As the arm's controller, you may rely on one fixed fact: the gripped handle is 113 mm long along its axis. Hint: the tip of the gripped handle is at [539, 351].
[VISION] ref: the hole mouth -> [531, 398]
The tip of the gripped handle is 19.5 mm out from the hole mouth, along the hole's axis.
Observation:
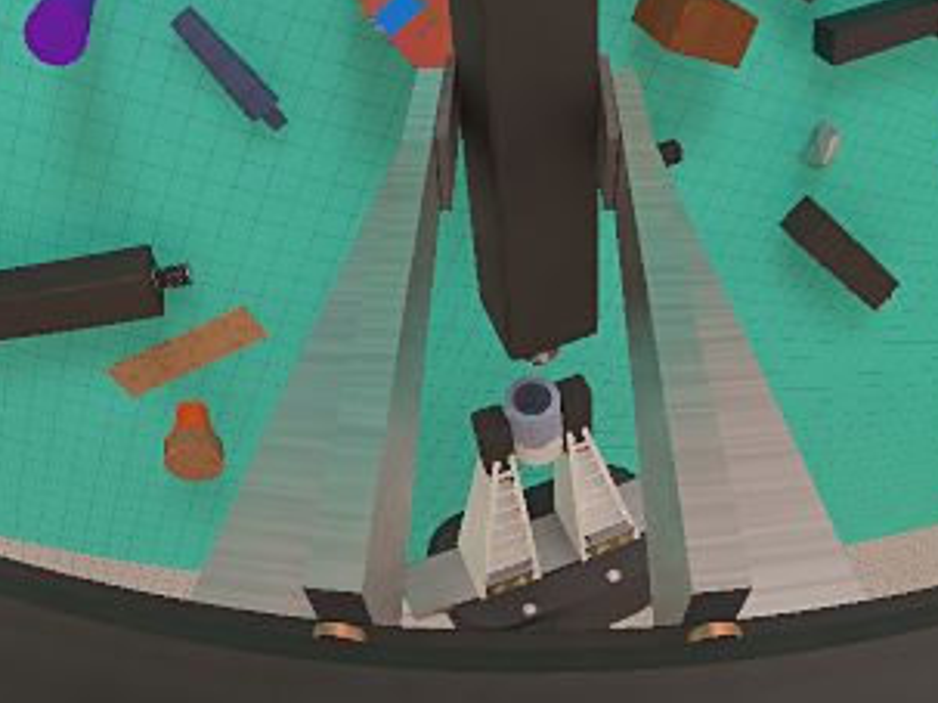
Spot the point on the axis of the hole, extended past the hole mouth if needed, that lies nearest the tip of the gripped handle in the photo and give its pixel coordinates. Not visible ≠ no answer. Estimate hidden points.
[527, 363]
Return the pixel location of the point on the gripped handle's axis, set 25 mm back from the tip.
[536, 288]
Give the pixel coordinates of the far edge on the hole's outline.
[530, 382]
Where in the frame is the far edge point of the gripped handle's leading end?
[538, 337]
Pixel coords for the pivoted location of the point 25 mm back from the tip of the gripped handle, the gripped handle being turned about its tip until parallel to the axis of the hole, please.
[534, 296]
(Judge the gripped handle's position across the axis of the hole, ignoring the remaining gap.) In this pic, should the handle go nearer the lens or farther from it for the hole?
Nearer
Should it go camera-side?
Yes.
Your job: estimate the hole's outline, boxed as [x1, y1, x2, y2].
[512, 382, 551, 415]
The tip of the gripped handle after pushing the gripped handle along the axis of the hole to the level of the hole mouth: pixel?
[543, 388]
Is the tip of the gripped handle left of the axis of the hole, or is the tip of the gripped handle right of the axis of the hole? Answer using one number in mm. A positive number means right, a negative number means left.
3.3
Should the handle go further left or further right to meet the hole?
left
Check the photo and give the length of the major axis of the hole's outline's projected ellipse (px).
40
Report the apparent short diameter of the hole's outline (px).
33
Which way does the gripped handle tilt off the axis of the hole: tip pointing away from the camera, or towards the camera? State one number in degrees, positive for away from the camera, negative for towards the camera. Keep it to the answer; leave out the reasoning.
-5
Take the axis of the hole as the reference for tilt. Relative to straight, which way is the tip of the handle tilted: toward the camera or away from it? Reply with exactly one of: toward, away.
toward
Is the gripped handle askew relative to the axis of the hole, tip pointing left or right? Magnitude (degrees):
1° left
